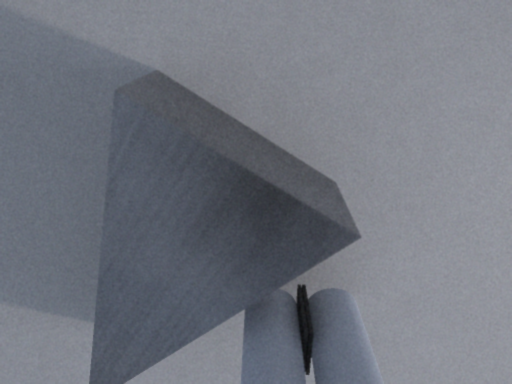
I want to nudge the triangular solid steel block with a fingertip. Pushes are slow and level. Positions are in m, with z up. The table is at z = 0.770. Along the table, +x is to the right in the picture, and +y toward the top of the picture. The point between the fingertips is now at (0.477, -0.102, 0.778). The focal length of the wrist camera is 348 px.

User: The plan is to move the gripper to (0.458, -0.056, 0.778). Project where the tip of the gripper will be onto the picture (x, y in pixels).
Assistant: (216, 126)

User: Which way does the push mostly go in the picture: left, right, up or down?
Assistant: up

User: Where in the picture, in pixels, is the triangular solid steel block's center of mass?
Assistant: (191, 236)

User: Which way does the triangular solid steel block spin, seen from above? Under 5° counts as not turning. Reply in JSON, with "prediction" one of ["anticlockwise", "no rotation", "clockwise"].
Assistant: {"prediction": "anticlockwise"}
